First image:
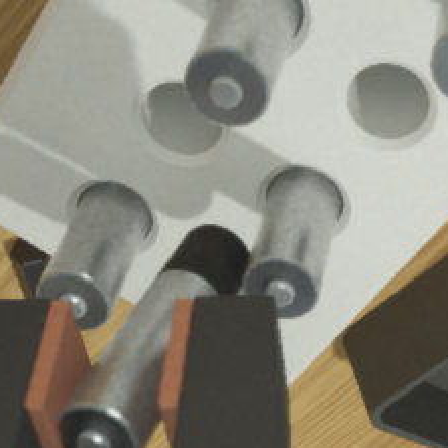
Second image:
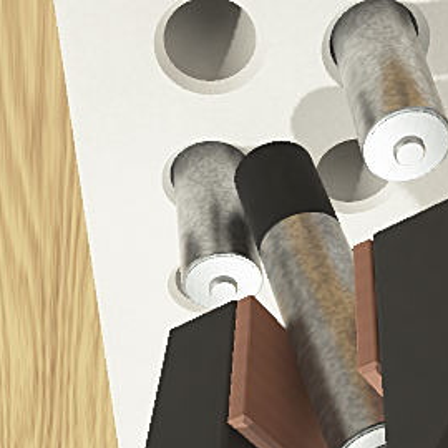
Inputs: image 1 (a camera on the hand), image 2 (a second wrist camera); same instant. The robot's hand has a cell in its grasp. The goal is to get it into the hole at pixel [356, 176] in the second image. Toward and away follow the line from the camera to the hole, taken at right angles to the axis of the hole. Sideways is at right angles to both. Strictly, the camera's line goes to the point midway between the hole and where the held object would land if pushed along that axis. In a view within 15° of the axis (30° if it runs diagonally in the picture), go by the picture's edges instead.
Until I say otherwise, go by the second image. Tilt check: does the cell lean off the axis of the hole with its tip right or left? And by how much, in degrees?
8 degrees left
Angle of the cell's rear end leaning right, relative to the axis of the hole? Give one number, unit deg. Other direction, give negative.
8
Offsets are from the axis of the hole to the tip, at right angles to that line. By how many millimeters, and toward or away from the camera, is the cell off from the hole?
12.1 mm toward the camera.
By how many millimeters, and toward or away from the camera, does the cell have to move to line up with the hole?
12.1 mm away from the camera.
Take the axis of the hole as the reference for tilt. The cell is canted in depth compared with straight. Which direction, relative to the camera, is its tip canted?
Toward the camera
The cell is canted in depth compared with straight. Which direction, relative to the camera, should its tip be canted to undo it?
Away from the camera
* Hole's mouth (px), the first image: (180, 123)
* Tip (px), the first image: (217, 255)
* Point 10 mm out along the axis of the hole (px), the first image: (163, 161)
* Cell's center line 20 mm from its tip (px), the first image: (168, 330)
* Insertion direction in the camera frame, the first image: [0.08, -0.69, 0.72]
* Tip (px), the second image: (273, 172)
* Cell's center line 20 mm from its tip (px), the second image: (316, 283)
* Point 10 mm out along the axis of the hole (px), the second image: (367, 223)
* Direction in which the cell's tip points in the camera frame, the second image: [-0.28, -0.78, 0.56]
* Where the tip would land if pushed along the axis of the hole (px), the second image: (265, 126)
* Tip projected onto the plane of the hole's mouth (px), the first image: (230, 217)
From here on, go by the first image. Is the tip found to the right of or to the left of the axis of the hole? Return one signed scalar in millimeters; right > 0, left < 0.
11.4
